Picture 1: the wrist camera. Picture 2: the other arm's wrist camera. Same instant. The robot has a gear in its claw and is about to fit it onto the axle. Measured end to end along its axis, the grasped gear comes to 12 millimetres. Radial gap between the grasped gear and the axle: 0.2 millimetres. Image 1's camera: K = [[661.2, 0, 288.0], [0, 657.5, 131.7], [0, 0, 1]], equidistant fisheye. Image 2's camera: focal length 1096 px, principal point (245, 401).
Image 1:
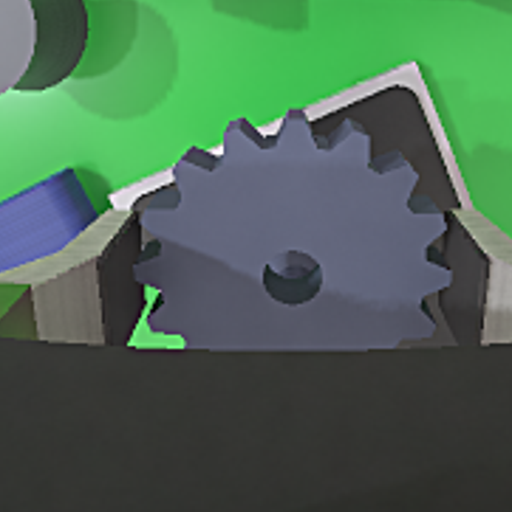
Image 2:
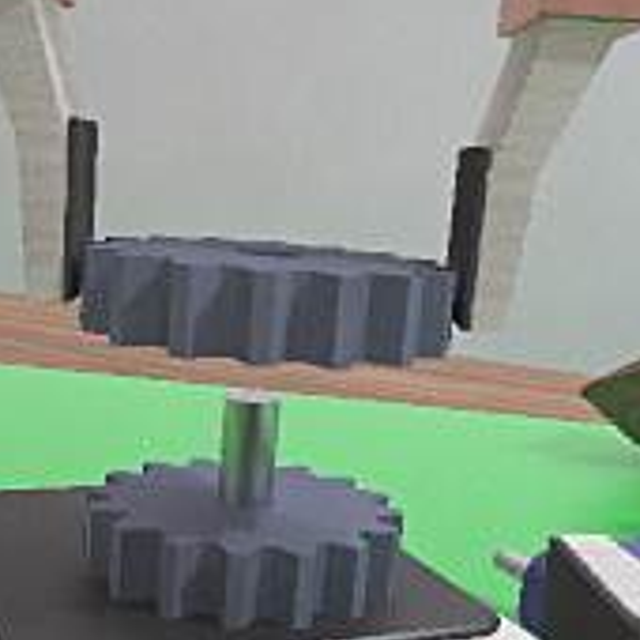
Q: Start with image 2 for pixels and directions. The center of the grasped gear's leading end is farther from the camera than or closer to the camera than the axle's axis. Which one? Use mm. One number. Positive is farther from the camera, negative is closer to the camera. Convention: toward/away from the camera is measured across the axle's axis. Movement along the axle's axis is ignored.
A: -21
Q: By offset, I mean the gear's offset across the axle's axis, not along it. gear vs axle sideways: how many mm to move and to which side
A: 1 mm, left
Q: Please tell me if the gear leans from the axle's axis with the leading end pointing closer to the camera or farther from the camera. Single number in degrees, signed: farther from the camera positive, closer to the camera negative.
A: 0
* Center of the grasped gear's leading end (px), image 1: (292, 253)
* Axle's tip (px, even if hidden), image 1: (296, 318)
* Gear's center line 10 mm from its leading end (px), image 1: (292, 273)
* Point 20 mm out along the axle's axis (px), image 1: (297, 361)
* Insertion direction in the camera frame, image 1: [0.00, -0.18, 0.98]
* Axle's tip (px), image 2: (252, 396)
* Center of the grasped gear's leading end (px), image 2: (264, 334)
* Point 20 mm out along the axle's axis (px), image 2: (260, 284)
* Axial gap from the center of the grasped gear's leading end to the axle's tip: 15 mm
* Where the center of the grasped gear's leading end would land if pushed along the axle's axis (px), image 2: (257, 424)
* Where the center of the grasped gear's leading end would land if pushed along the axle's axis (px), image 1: (292, 229)
